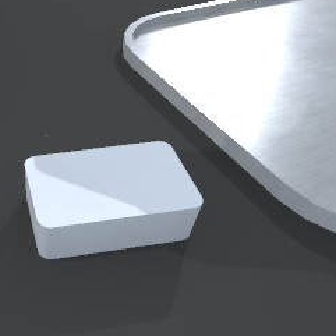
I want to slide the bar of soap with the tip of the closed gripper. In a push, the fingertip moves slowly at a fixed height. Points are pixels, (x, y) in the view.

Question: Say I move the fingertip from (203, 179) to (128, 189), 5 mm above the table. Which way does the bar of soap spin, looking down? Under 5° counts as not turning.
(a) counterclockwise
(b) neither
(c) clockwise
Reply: a
